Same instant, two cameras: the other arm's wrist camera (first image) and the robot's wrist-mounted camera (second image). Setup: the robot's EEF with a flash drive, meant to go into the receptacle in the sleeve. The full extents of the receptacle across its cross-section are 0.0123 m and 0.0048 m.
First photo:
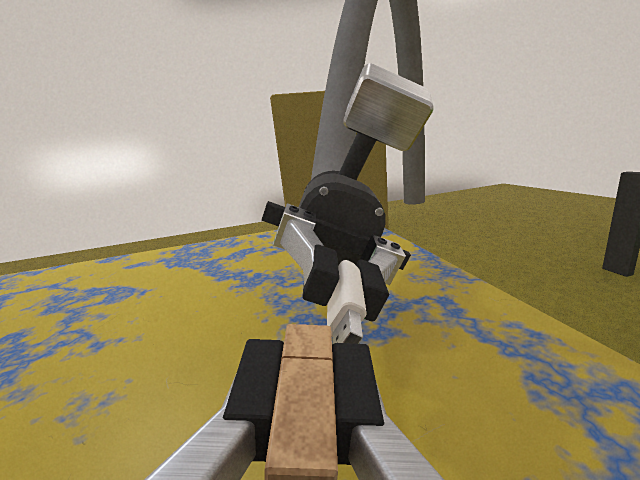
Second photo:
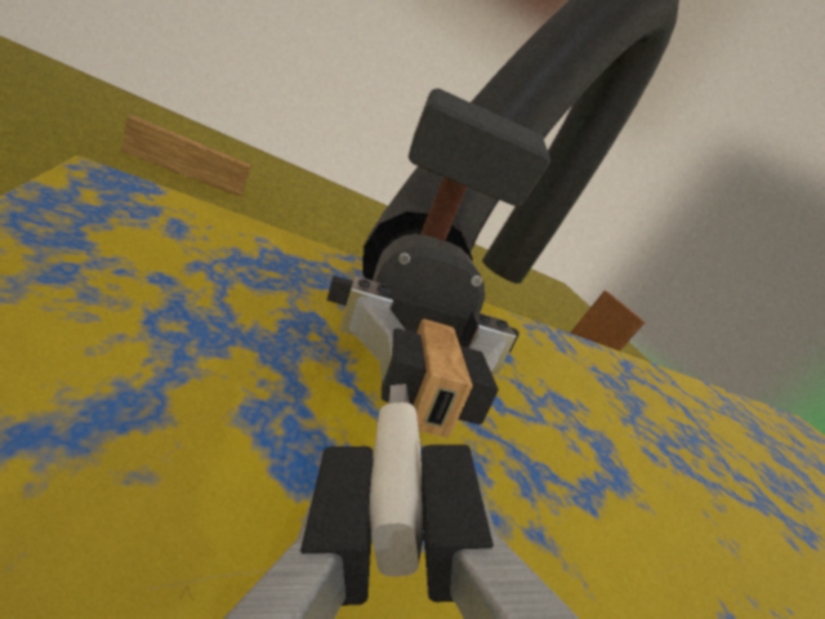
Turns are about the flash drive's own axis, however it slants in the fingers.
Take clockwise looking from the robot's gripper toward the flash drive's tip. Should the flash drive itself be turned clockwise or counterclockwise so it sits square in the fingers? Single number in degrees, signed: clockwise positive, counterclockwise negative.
6
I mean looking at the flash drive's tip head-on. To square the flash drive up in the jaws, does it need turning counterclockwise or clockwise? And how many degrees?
Counterclockwise, 6 degrees
